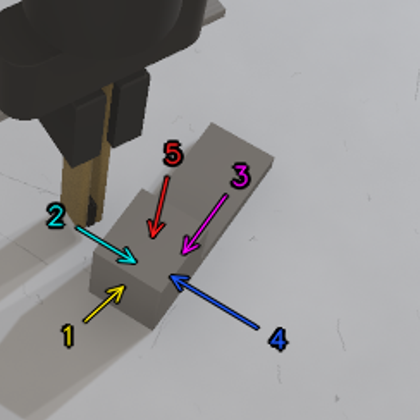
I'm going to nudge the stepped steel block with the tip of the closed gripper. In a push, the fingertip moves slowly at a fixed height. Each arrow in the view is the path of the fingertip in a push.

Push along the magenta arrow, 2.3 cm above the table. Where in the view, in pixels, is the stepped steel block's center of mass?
(164, 240)

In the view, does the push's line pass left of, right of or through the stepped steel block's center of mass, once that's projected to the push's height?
Right of it

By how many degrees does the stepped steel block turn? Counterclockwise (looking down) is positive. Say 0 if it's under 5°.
-17
